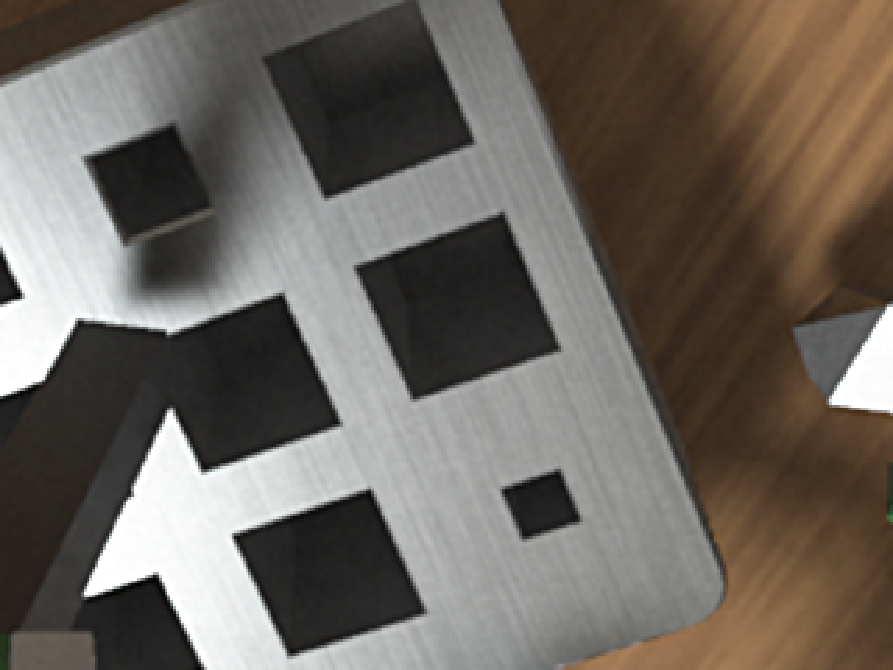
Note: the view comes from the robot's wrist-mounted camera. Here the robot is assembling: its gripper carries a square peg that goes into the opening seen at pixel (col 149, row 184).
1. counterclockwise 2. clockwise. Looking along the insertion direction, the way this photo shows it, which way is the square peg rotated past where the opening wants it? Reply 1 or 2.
2

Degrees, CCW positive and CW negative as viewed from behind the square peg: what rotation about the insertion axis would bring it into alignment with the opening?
24°

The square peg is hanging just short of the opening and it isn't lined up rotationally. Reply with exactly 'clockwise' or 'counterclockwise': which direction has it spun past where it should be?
clockwise

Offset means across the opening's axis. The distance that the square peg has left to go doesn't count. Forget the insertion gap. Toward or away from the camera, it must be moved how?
Toward the camera

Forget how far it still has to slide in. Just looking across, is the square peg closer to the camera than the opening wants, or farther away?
farther away

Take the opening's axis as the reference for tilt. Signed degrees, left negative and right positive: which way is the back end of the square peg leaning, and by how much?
-7°

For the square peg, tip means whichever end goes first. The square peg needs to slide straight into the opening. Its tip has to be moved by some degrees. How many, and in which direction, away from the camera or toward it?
13 degrees, away from the camera.

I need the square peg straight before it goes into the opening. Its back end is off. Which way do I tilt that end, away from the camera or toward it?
Toward the camera.
